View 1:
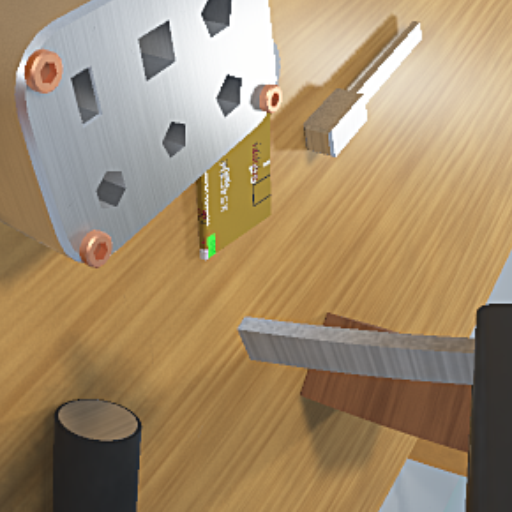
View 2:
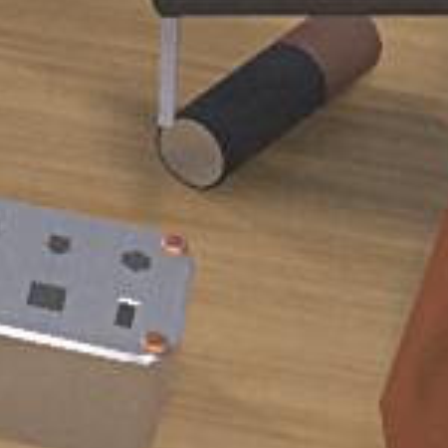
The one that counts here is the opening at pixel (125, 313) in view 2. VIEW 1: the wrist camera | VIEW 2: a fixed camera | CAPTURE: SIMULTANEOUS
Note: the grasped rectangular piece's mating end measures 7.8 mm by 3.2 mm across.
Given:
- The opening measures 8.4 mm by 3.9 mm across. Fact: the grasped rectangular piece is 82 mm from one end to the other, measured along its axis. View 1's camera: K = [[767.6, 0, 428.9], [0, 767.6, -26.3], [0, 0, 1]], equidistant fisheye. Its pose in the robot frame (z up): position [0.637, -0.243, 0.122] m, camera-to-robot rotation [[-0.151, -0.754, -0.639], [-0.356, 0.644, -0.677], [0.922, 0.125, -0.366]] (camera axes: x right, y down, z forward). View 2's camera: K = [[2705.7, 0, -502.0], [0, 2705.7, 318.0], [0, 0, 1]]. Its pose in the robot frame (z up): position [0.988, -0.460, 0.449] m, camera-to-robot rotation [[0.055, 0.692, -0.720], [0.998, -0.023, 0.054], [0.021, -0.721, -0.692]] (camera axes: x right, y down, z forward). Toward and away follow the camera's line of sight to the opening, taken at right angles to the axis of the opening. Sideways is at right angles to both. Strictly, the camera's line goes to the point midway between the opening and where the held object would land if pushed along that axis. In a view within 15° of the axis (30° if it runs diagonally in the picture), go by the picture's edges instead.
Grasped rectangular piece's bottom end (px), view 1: (247, 338)
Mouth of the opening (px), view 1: (86, 96)
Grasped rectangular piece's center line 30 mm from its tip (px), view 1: (412, 357)
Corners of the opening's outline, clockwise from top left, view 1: (72, 78), (89, 68), (100, 113), (84, 125)
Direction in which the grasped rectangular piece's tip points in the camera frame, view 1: [-0.96, 0.07, 0.29]
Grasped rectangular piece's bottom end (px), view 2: (168, 114)
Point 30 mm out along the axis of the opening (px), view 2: (151, 213)
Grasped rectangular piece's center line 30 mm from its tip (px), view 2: (171, 20)
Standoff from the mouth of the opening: 23 mm
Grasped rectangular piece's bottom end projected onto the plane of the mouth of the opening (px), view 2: (149, 192)
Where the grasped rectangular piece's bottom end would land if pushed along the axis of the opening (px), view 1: (144, 294)

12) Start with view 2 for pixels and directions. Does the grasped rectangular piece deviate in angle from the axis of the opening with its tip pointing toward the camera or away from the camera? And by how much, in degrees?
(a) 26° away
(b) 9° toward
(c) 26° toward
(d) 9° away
d

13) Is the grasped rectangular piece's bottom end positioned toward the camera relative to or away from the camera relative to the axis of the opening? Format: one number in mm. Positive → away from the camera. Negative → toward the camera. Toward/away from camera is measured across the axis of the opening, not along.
43

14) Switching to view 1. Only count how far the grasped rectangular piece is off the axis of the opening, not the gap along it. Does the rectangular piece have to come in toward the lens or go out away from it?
in

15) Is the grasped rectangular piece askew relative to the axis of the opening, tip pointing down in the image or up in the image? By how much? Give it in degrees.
Down, 12°
